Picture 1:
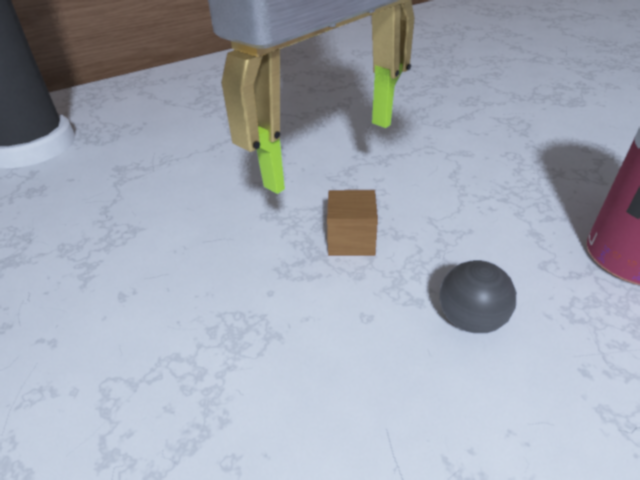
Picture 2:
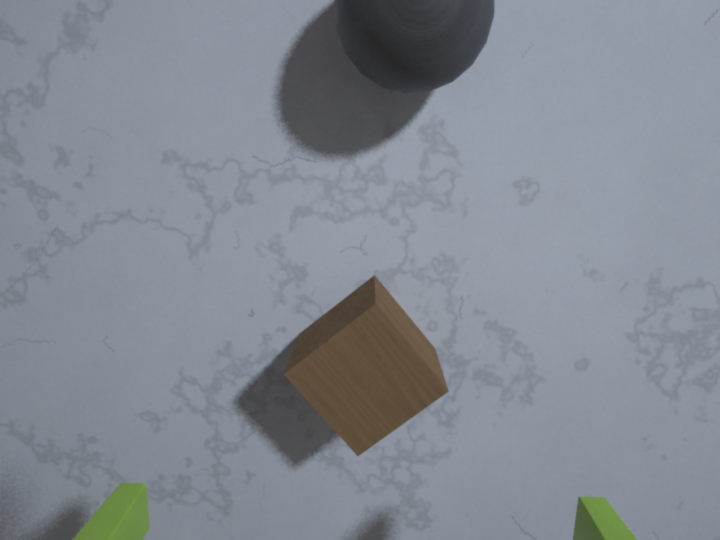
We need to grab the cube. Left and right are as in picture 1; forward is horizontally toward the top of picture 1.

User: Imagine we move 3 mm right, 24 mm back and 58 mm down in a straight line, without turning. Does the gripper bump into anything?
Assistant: No.
